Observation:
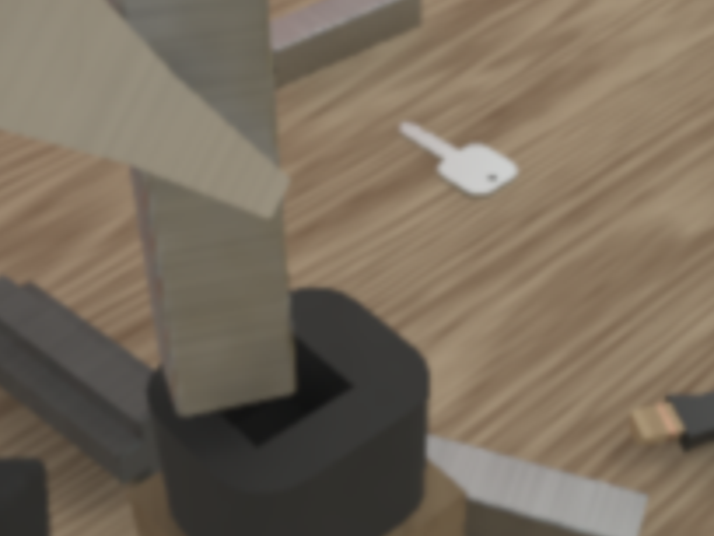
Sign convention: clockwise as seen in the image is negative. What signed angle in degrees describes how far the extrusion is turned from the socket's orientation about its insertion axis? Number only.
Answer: -23

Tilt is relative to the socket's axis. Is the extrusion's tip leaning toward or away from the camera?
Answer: It's leaning toward the camera.

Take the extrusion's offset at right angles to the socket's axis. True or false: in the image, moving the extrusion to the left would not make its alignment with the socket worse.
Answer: False

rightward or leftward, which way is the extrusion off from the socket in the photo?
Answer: leftward

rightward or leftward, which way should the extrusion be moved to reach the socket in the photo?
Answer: rightward

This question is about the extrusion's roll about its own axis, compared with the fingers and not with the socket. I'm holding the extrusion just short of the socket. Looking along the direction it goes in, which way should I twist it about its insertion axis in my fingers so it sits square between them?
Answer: Counterclockwise

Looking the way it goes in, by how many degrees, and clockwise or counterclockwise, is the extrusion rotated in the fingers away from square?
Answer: It's rotated 22° clockwise away from square.

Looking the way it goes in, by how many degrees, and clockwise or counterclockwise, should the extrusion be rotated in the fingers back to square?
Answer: It should be rotated 22° counterclockwise back to square.

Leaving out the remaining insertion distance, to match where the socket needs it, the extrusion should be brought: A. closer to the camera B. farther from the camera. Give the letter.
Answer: B

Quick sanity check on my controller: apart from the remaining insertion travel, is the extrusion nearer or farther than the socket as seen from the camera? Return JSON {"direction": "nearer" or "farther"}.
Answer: {"direction": "nearer"}
